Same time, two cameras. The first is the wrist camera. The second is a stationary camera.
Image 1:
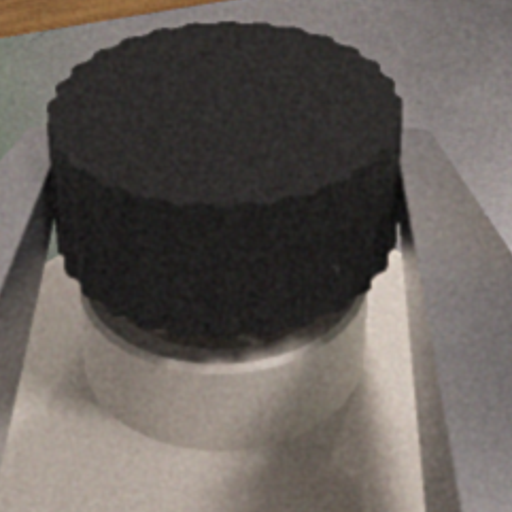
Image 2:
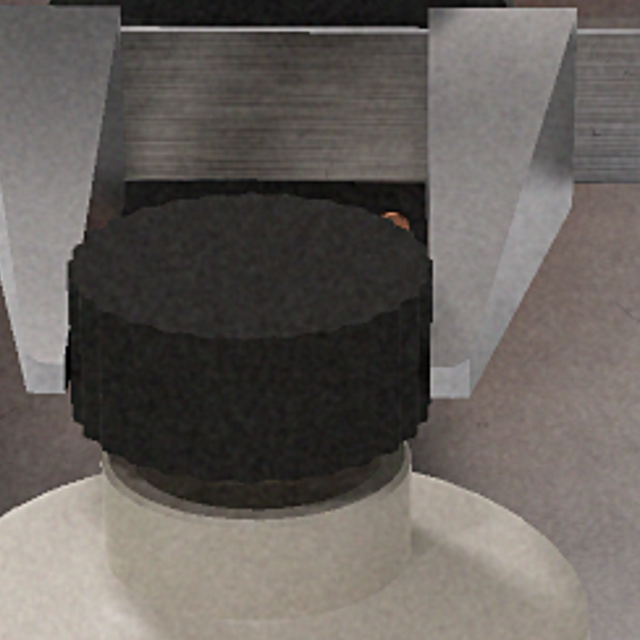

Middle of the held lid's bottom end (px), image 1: (227, 224)
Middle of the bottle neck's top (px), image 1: (223, 268)
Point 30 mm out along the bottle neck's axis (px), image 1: (219, 71)
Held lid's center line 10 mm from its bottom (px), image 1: (226, 160)
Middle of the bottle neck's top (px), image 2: (256, 450)
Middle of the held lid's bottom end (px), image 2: (250, 401)
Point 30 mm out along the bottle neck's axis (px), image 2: (254, 227)
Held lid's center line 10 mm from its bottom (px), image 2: (250, 327)
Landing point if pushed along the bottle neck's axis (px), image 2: (251, 451)
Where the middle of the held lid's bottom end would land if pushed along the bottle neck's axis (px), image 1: (228, 267)
